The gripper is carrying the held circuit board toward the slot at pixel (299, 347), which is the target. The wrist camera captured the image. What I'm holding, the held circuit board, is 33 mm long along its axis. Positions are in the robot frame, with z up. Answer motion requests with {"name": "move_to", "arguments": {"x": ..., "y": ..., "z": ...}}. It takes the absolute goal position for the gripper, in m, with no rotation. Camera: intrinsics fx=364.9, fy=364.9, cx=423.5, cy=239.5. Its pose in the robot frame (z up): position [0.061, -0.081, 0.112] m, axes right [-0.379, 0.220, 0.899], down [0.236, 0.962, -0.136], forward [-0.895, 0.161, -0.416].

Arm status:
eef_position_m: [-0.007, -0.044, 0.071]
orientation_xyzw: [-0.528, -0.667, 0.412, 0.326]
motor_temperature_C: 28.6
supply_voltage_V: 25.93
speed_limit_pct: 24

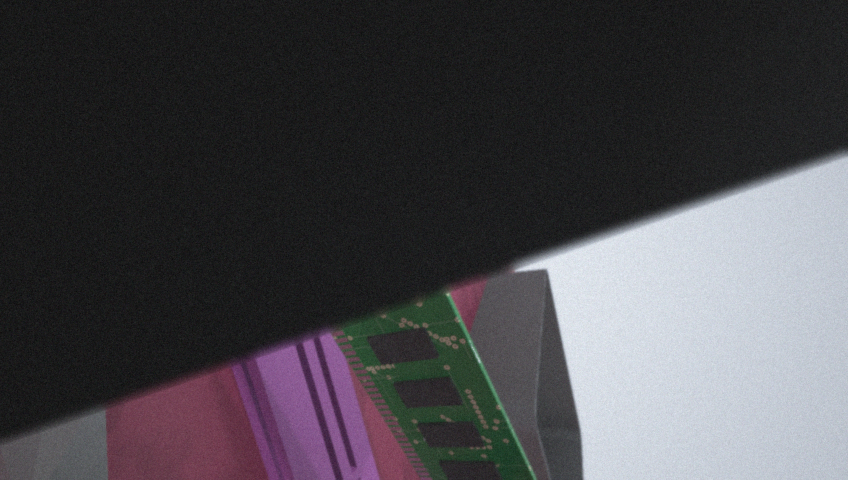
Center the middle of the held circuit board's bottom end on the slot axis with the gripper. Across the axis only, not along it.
{"name": "move_to", "arguments": {"x": -0.014, "y": -0.044, "z": 0.071}}
